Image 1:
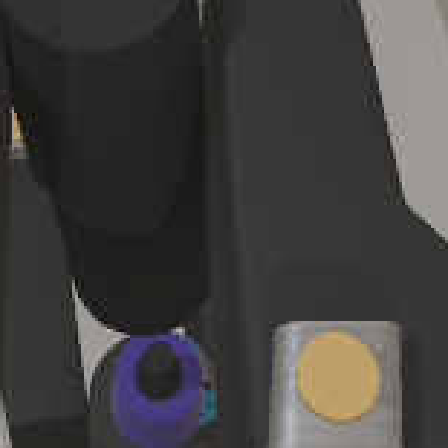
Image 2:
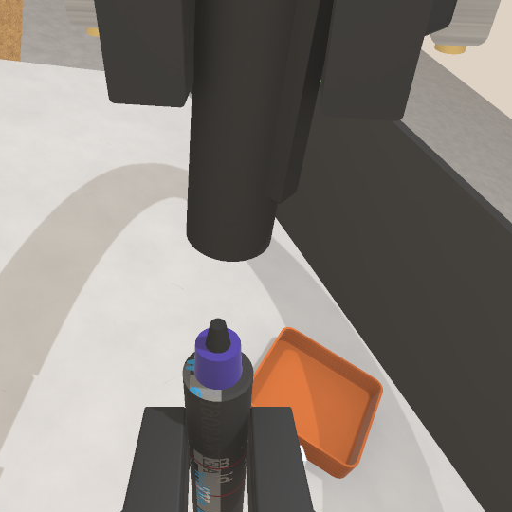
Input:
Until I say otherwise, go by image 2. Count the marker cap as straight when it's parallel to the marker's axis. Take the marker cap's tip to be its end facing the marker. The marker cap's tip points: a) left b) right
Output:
a
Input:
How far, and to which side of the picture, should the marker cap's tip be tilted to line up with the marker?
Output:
4° to the right
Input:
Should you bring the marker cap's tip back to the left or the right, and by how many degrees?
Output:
The right, 4°
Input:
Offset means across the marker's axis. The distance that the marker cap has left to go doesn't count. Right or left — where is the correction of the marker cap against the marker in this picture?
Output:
Left
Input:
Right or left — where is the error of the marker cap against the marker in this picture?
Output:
Right
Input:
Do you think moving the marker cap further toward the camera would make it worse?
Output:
Yes
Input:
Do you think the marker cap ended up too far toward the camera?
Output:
Yes
